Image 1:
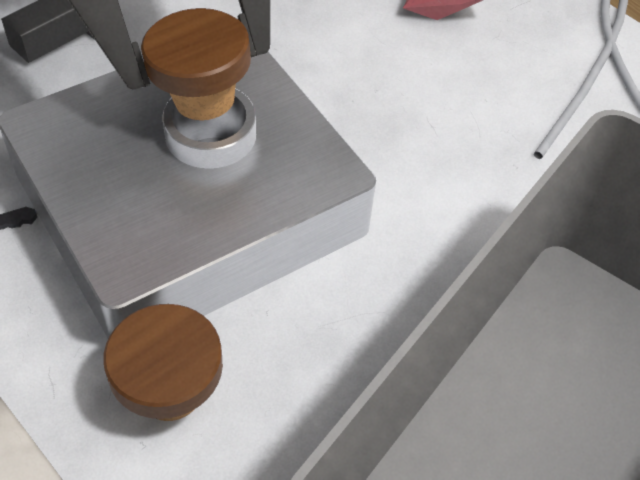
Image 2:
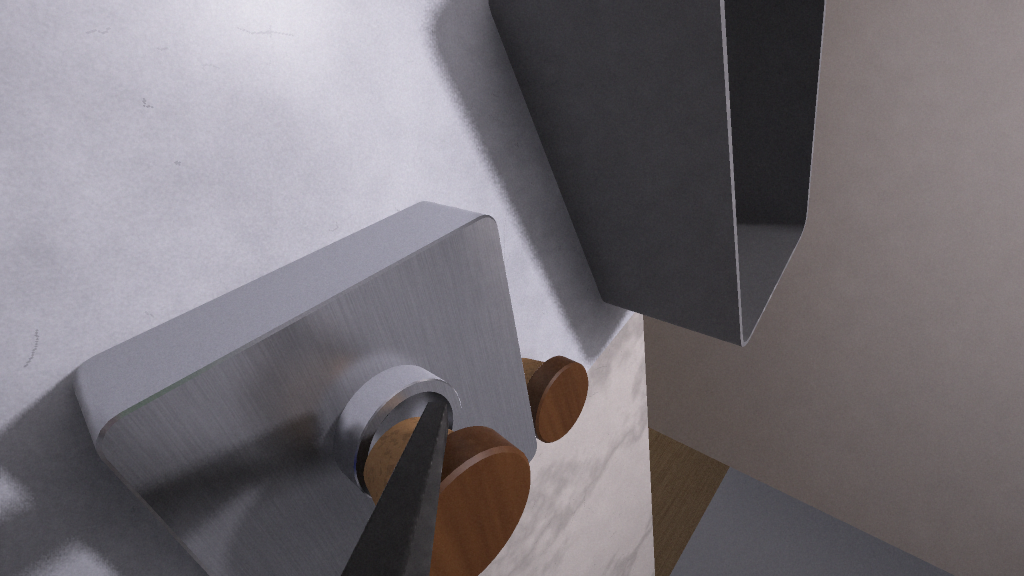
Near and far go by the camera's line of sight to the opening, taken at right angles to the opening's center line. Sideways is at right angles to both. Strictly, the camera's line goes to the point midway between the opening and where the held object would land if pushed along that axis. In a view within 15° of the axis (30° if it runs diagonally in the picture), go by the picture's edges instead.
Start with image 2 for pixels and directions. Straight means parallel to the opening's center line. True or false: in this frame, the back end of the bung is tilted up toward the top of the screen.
False

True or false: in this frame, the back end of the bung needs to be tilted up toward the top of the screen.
True

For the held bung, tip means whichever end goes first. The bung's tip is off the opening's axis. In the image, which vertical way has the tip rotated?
Up

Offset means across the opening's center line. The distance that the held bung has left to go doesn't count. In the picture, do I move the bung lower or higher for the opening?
Move it higher in the picture.

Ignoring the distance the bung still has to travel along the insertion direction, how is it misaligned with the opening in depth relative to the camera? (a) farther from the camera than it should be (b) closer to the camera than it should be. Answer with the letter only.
b

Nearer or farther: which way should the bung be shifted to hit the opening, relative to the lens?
Farther
